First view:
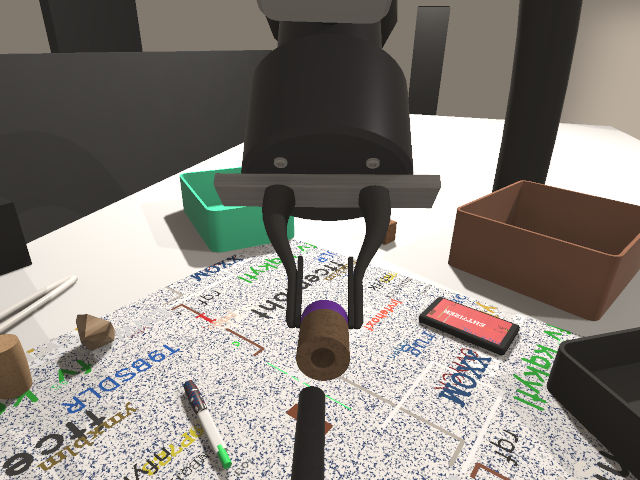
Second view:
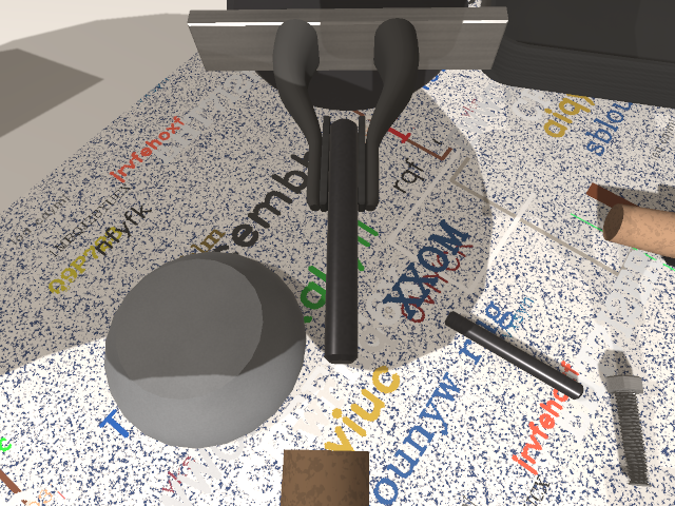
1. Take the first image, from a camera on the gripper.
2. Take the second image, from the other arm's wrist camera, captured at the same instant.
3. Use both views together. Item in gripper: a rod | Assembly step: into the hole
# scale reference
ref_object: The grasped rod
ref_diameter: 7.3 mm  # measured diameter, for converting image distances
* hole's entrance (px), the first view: [322, 359]
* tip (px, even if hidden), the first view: [312, 394]
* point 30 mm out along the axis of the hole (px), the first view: [319, 435]
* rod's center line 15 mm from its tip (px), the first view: [309, 437]
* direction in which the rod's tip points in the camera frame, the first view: [0.02, -0.39, 0.92]
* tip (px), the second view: [341, 362]
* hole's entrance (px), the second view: [326, 450]
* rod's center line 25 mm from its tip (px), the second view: [342, 253]
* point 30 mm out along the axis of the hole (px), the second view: [331, 306]
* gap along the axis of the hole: 17.2 mm
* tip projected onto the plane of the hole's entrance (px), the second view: [339, 450]
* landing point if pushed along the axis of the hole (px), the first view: [315, 355]
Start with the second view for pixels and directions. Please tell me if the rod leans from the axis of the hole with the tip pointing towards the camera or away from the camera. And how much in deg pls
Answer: 1 degree away
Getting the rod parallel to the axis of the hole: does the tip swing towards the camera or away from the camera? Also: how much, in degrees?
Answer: 1 degree towards
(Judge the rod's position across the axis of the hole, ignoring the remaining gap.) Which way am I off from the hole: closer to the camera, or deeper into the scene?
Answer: Closer to the camera.
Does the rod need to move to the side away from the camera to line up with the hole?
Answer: Yes
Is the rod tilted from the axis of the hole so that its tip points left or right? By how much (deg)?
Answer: 1 degree right
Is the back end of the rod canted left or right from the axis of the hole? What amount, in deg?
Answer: 1 degree left
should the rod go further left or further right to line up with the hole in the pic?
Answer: further left
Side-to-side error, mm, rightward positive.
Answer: 2.5 mm
